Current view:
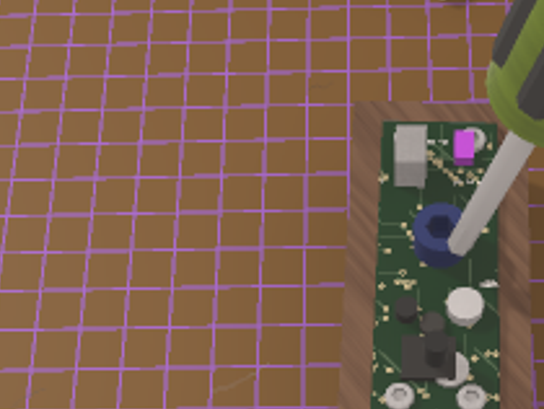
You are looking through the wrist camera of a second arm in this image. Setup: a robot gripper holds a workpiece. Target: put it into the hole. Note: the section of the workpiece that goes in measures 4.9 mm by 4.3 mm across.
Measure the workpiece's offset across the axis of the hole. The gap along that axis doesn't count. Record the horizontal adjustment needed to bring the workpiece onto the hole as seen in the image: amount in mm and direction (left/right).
3.7 mm left
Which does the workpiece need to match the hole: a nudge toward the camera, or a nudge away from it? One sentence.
It needs a nudge away from the camera.
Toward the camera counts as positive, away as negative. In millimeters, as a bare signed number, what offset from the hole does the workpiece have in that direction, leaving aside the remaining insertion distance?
4.4
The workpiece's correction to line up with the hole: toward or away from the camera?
Away
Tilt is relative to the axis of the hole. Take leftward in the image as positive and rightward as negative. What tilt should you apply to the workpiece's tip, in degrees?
-13°
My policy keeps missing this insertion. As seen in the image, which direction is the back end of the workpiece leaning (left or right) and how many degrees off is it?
Right, 13 degrees
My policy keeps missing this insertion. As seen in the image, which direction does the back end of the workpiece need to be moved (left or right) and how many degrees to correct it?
Left, 13 degrees
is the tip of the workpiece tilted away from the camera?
yes
